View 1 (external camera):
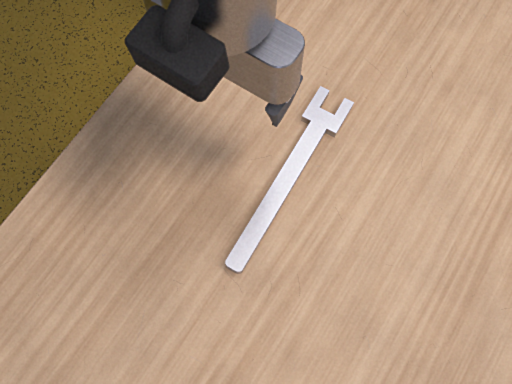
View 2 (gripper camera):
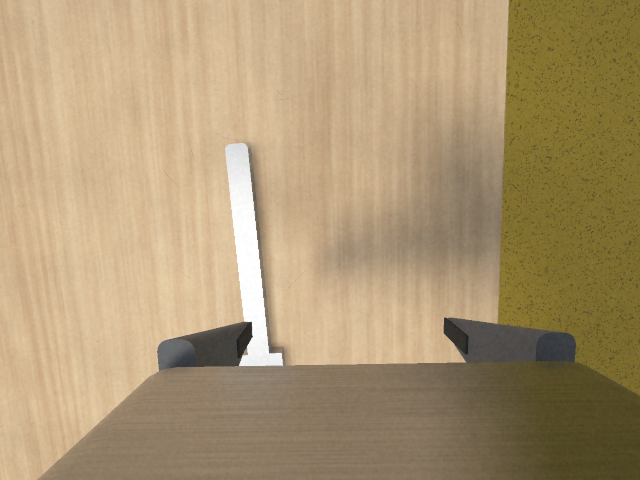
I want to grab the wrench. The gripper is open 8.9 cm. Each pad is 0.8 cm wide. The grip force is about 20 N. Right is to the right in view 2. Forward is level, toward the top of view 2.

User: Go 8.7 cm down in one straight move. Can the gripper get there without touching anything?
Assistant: No.
